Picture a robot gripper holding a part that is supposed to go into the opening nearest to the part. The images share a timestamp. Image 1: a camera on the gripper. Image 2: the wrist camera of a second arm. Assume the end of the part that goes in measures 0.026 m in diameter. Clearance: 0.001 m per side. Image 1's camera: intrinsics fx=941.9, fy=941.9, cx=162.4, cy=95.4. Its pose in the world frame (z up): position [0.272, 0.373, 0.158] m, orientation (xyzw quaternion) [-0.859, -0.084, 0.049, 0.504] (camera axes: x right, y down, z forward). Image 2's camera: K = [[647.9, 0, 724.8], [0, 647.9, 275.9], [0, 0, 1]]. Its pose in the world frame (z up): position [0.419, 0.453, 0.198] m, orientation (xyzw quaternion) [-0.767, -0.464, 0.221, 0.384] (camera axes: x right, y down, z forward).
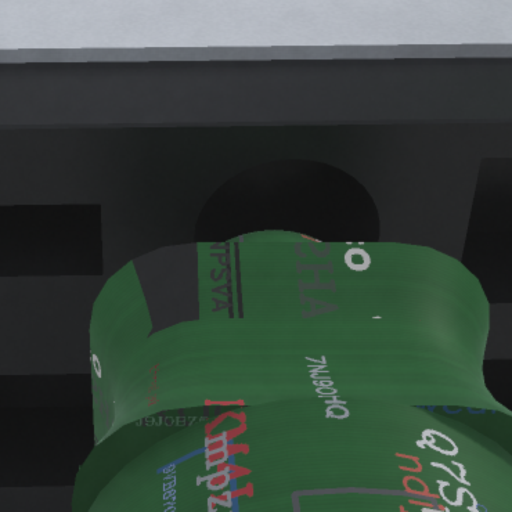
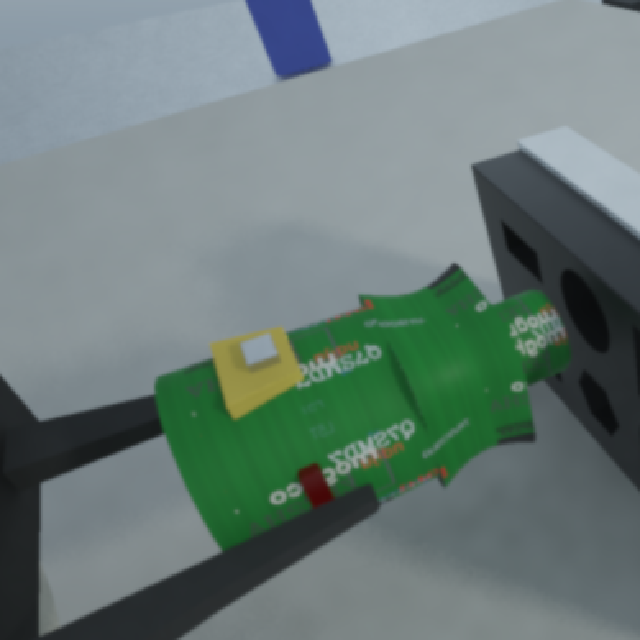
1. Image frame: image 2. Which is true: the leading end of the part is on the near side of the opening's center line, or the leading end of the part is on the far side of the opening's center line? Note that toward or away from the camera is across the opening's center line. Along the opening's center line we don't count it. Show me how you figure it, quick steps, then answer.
Image 2: tip at (550, 328), opening at (584, 311)
Image 1: tip at (269, 301), opening at (286, 237)
Let g be the gap along the axis, d the offset away from image 2's camera, and s the offset downward in image 2
s ≈ 0.3 mm
In image 2 it looks 11.1 mm out along the axis: 0.94 g + 0.33 d = 11.1
In image 1 it looks -4.4 mm across the axis (right is positive): -0.88 d + 0.48 s = -4.4
Solving: g = 10.0 mm, d = 5.2 mm
Answer: far side
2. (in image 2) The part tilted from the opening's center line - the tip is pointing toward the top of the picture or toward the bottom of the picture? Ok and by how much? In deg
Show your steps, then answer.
Tip at (550, 328)
50 mm back along its center line: (374, 402)
If it were straight, that would be at (377, 411)
The difference has a component of 9.2 px toward the top of the picture
At about 3.86 px/mm, that's 9.2 / 3.86 = 2.4 mm
Its rear end leans asin(2.4 / 50) = 3° that way, so its tip points toward the bottom of the picture
Answer: down, 3°
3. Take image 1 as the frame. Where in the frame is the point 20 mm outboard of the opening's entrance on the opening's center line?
(308, 331)
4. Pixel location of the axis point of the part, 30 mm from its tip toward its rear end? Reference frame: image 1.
(295, 471)
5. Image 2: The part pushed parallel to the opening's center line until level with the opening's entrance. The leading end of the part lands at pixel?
(579, 314)
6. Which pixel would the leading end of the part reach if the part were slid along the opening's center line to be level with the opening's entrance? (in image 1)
(261, 257)
